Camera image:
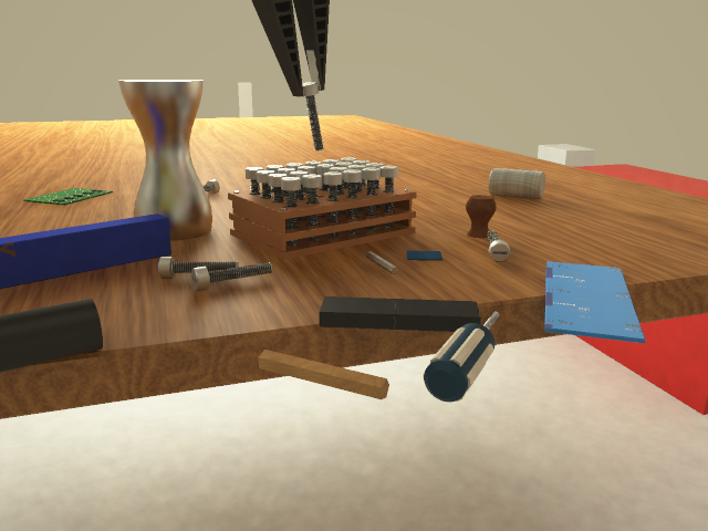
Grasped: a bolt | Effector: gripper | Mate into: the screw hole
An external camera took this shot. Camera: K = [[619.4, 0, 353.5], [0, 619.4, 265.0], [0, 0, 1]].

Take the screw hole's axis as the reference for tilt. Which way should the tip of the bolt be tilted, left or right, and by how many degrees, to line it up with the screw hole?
Left, 9 degrees
